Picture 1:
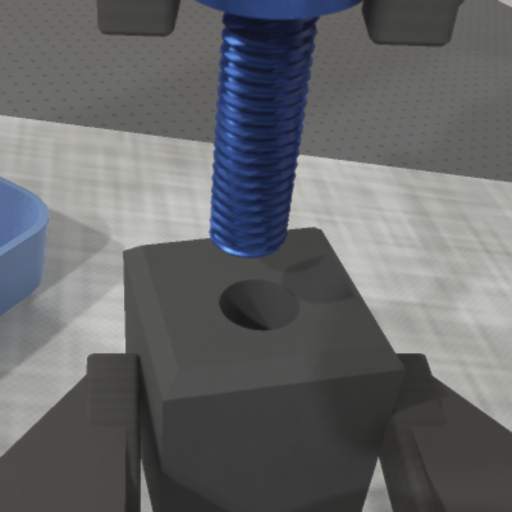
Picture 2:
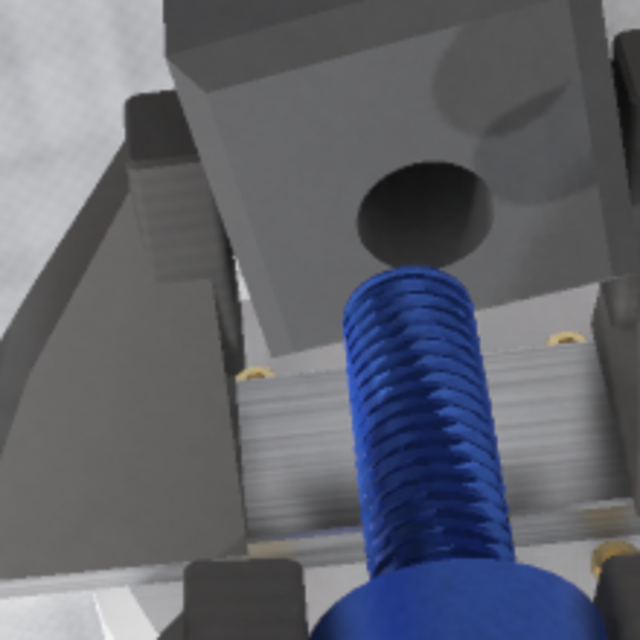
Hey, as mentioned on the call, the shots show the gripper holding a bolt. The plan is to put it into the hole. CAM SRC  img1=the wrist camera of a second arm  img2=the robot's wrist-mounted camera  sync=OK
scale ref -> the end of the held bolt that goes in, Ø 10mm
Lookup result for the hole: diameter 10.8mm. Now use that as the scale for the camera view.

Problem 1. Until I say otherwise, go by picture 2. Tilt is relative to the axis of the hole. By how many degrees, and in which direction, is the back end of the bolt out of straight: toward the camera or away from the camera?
2°, away from the camera
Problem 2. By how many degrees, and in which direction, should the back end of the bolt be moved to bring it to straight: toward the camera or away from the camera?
2°, toward the camera
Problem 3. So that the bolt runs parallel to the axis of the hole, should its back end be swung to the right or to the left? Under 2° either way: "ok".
ok
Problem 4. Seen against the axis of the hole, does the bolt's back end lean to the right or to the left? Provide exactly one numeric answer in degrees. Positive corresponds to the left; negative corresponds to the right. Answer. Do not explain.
0
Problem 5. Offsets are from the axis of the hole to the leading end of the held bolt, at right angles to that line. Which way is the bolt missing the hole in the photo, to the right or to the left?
It's missing it to the left.
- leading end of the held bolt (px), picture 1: (247, 235)
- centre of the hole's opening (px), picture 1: (259, 304)
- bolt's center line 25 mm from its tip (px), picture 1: (267, 43)
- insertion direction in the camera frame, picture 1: [0.01, 0.74, 0.67]
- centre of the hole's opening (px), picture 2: (425, 217)
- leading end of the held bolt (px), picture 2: (406, 311)
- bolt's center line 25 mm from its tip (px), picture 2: (442, 572)
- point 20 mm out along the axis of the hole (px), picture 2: (454, 392)
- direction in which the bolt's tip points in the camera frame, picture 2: [0.01, -0.77, 0.64]
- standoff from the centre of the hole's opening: 11.1 mm
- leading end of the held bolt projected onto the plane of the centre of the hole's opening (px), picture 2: (393, 219)
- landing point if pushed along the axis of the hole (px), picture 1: (240, 303)
